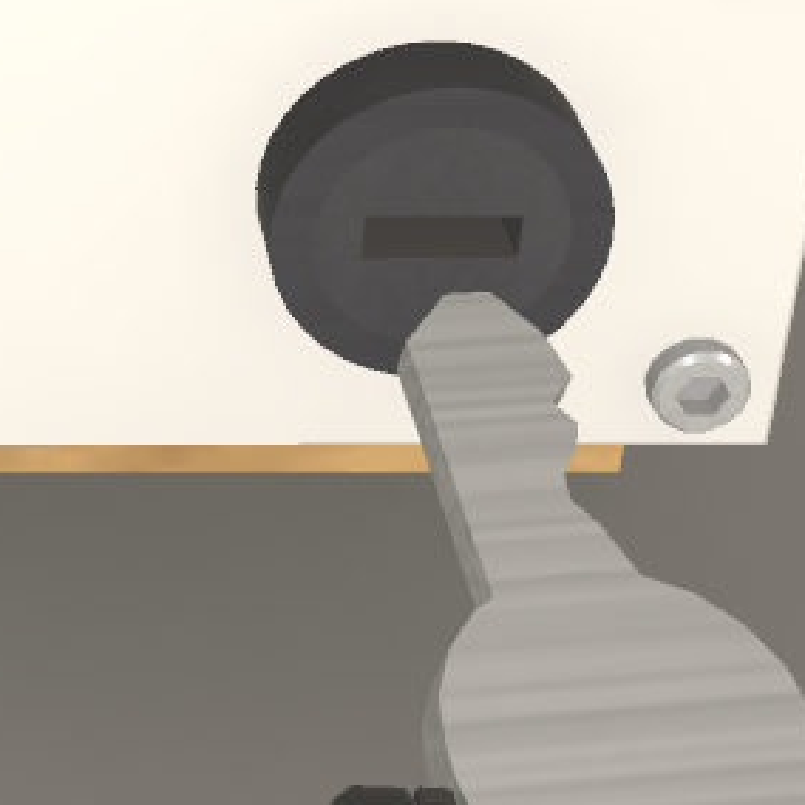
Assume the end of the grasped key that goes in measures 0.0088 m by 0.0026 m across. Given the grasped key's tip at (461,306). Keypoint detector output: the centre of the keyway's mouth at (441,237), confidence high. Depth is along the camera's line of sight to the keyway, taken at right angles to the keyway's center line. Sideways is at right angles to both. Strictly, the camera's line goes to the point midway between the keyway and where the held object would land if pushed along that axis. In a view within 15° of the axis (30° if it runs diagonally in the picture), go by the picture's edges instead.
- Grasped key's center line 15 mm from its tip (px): (545,537)
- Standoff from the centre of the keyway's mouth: 0.31 cm
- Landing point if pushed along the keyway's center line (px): (450,276)
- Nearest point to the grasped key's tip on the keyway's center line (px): (452,266)
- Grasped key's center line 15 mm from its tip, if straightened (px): (523,472)
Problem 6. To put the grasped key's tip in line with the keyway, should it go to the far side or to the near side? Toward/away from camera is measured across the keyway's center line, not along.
Near side
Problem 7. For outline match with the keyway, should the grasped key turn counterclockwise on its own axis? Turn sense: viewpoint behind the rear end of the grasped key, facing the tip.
Yes
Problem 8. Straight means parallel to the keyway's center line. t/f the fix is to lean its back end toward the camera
true
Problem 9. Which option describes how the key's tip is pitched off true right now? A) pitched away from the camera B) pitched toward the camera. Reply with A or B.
B
